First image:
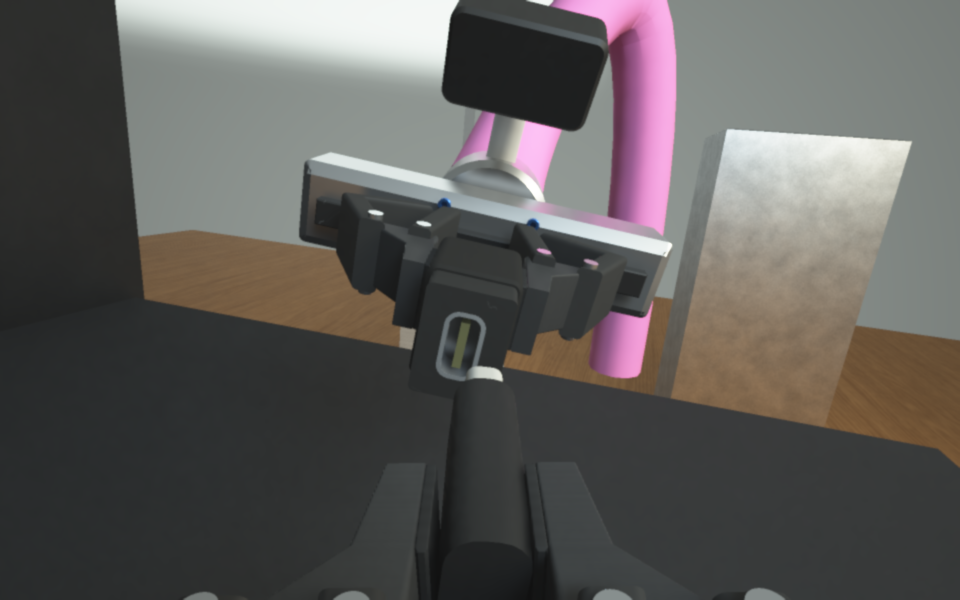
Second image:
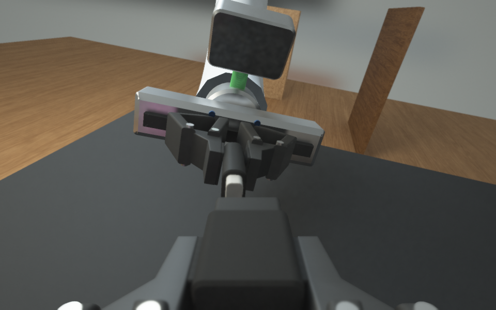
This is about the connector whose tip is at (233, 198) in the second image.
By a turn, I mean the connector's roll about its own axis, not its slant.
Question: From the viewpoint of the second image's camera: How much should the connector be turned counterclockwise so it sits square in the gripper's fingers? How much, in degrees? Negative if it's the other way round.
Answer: -8
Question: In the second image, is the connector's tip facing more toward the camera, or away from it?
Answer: Toward
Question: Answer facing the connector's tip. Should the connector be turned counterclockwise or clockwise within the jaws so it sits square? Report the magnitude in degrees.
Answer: 8 degrees clockwise
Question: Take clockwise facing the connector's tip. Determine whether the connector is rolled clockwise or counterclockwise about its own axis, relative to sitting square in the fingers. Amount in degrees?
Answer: 8 degrees counterclockwise
